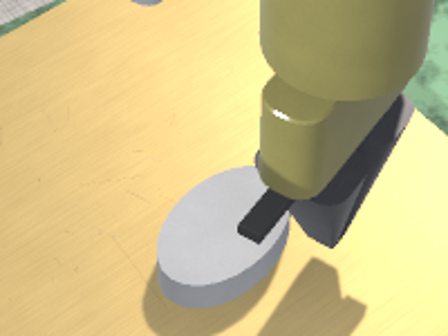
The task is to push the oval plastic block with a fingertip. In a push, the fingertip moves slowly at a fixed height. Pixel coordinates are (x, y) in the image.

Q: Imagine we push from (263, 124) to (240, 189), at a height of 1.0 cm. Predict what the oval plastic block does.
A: It slides along with almost no turn.
